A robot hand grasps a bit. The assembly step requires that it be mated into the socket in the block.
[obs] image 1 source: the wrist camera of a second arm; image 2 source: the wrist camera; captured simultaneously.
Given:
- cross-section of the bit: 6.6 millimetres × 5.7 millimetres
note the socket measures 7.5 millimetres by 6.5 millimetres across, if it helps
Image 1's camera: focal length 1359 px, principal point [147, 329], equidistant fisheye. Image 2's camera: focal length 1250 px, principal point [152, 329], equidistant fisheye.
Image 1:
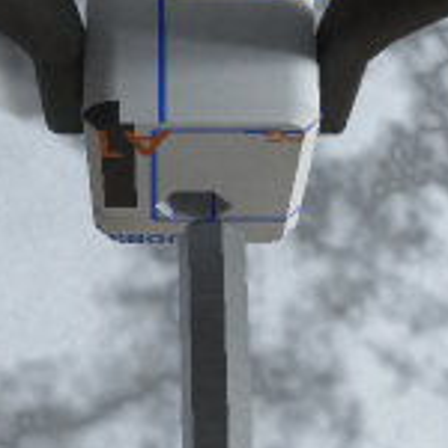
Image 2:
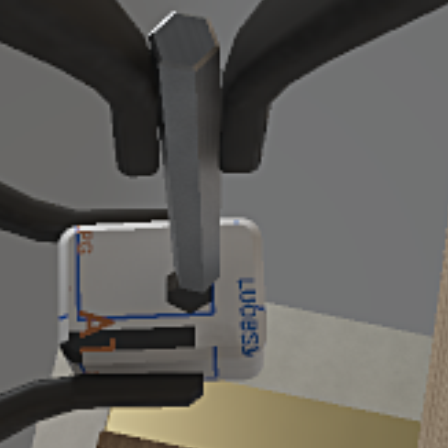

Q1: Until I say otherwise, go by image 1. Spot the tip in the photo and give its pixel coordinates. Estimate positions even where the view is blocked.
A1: [211, 230]

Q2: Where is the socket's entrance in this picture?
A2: [193, 206]

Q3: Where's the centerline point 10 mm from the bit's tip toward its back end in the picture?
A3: [214, 327]

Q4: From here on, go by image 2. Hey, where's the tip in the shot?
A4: [197, 272]

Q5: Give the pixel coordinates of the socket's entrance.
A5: [189, 288]

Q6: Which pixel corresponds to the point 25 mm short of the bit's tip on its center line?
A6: [193, 207]

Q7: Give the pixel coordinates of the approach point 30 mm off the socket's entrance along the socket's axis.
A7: [180, 215]

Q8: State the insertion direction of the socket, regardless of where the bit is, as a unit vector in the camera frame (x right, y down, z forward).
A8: [0.06, 0.25, 0.97]

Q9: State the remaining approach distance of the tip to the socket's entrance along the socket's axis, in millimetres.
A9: 2.0 mm

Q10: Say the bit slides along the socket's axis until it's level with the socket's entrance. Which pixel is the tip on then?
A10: [197, 276]

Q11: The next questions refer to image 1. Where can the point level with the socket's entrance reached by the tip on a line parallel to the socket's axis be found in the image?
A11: [211, 211]

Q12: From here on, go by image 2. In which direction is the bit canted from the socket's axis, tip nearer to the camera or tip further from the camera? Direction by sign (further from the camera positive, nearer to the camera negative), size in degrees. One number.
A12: -0.8

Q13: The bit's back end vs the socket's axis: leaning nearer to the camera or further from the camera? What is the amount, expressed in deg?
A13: 0.8° further

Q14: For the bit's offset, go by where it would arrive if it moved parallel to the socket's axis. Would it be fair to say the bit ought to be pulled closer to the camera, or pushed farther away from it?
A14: pulled

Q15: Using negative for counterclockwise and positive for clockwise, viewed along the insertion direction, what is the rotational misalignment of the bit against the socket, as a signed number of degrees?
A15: -14.3°

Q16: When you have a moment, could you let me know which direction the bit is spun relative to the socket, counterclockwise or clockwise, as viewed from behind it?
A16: Counterclockwise

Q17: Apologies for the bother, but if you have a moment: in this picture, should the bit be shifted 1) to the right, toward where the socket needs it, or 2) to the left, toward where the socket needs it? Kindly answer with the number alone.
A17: 2

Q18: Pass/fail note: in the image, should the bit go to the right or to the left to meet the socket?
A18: To the left

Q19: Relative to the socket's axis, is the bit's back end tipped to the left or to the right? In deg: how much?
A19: 0.7° right
